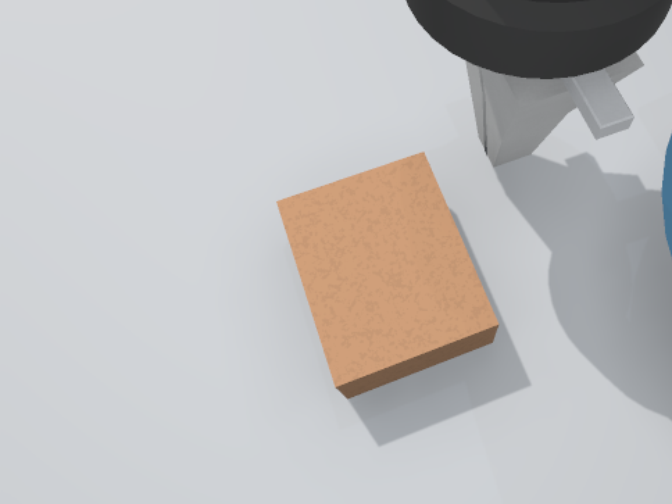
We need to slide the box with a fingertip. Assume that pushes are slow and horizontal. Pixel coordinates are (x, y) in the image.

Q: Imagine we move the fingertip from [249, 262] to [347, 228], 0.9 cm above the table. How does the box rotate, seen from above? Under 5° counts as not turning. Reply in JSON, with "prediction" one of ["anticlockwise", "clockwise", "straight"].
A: {"prediction": "clockwise"}
